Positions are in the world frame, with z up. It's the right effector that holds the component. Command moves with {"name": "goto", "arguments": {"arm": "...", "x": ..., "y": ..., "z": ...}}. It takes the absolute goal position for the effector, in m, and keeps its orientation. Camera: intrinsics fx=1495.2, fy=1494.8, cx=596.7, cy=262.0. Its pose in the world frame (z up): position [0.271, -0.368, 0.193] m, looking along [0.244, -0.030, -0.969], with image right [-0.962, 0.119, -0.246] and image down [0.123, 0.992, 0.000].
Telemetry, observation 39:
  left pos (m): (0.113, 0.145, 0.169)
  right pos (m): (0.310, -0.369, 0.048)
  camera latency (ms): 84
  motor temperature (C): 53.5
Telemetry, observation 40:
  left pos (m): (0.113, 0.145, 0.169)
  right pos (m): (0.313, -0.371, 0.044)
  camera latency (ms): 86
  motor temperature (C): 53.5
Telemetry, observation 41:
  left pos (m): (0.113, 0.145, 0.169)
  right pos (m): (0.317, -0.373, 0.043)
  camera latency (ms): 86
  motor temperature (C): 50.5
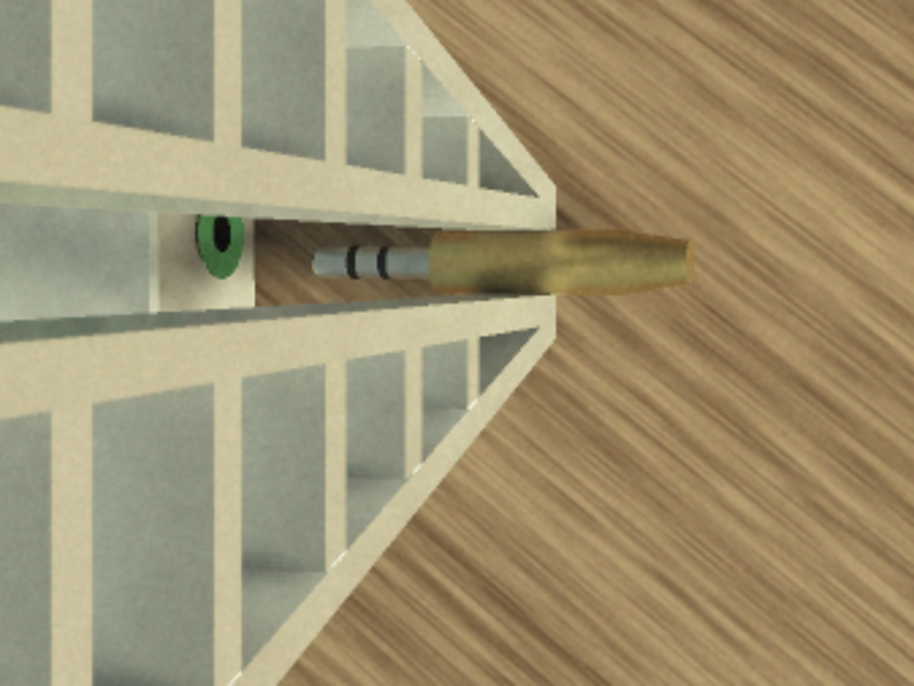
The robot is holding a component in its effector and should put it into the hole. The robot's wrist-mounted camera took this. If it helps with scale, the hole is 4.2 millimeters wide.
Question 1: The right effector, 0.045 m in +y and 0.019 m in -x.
{"name": "goto", "arguments": {"arm": "right", "x": 0.298, "y": -0.328, "z": 0.043}}

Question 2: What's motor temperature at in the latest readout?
50.5 C

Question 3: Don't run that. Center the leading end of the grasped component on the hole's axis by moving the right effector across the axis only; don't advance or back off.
{"name": "goto", "arguments": {"arm": "right", "x": 0.317, "y": -0.376, "z": 0.045}}
